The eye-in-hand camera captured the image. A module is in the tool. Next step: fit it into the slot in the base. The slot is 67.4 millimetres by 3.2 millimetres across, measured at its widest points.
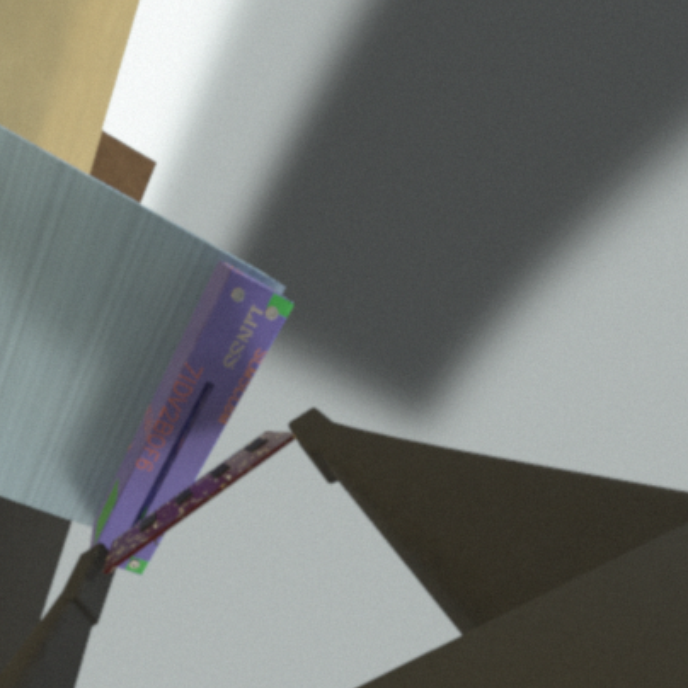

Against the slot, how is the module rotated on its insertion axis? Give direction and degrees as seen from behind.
Clockwise 30°

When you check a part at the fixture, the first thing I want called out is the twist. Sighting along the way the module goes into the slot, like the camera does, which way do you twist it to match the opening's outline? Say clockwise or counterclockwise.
counterclockwise

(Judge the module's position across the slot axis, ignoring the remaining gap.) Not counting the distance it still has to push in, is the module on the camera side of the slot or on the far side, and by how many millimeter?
On the far side, 4.4 mm.

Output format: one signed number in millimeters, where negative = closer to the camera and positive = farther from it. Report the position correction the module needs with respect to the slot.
-4.4

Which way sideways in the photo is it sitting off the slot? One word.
right

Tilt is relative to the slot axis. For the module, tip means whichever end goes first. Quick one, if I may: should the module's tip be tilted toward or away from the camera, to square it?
Toward

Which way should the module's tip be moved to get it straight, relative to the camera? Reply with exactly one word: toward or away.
toward
